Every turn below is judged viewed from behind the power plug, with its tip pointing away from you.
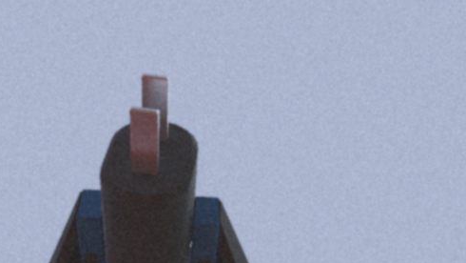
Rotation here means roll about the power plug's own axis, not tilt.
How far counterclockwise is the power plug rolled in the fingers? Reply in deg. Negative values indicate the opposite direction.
+6.4
